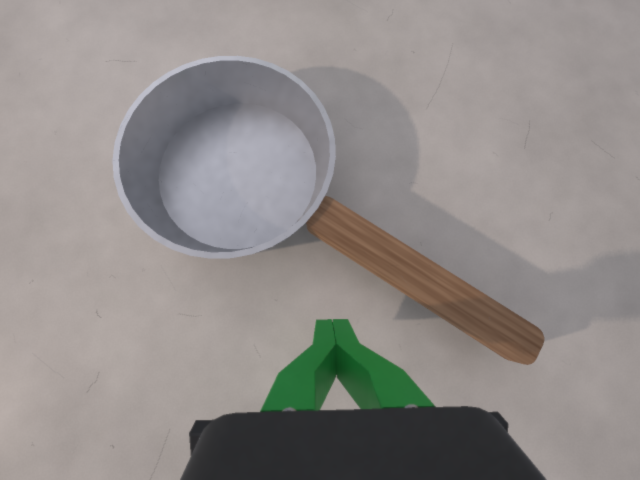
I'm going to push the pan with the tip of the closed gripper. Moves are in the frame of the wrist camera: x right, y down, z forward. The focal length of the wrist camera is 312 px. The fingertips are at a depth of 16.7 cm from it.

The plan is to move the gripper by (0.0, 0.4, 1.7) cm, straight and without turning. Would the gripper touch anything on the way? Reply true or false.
false

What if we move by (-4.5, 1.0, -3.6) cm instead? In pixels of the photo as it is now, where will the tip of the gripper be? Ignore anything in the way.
(228, 384)

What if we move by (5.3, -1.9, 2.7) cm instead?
(415, 290)

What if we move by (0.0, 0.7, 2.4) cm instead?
(330, 334)

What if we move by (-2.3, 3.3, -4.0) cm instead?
(279, 443)

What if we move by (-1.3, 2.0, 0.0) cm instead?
(308, 371)

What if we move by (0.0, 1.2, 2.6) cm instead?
(330, 341)
